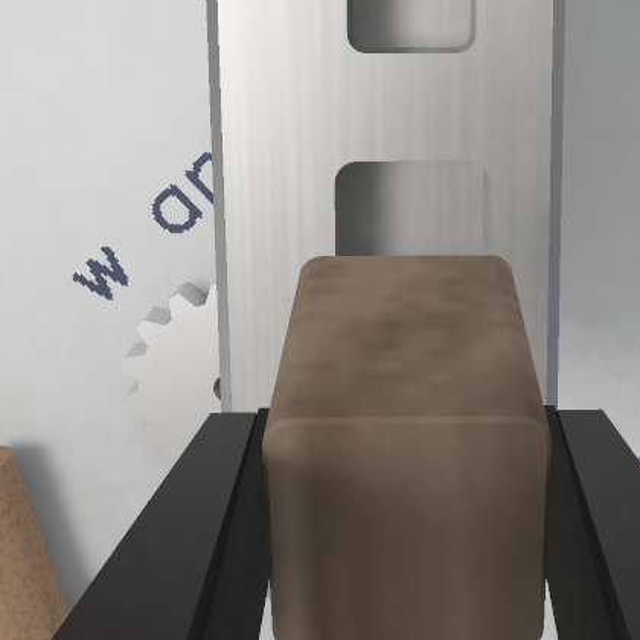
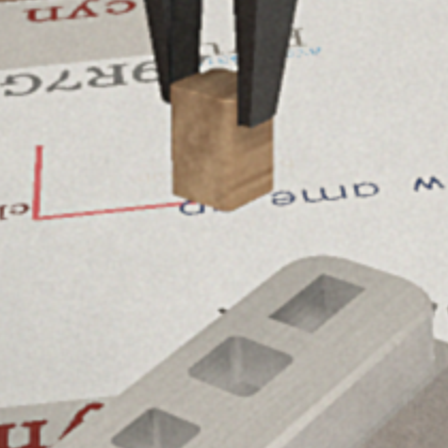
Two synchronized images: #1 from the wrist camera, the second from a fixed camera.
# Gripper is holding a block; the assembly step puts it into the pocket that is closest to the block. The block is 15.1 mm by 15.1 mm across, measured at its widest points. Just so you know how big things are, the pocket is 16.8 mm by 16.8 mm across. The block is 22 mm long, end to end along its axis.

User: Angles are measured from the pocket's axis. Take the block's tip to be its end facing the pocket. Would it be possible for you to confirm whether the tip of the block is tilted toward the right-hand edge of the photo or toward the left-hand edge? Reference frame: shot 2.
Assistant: It is tilted toward the left-hand edge.
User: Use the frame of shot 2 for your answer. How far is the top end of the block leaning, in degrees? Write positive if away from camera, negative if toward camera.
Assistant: +7°
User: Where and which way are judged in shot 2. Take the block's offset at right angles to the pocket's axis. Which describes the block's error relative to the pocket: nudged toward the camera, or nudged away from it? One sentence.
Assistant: It's nudged toward the camera.
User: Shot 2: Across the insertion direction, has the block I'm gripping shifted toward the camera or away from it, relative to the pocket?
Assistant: It has shifted toward the camera.
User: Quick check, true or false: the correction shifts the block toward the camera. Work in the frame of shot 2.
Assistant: False
